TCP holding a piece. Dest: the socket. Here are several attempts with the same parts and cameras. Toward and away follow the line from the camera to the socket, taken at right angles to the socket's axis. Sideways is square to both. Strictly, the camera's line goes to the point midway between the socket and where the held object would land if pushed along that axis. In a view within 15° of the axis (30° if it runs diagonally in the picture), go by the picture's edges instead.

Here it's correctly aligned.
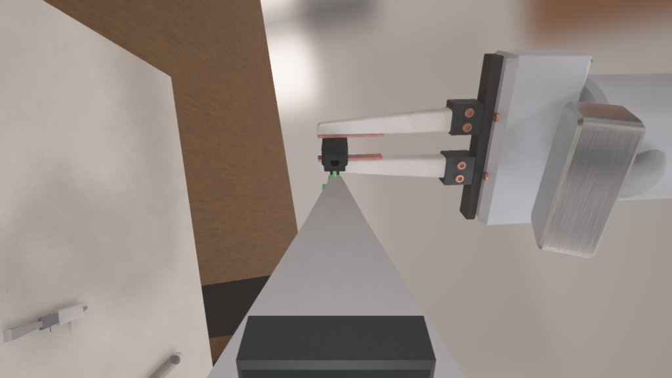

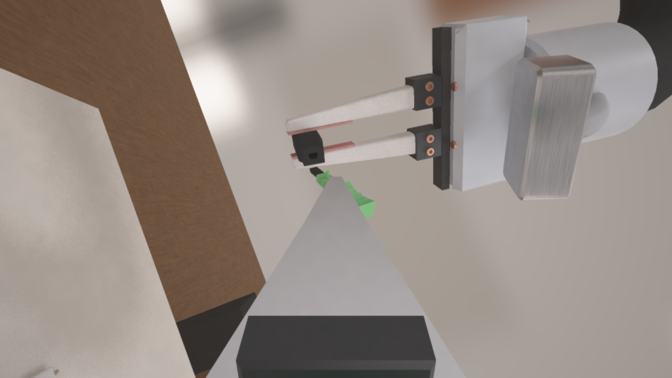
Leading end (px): (312, 169)
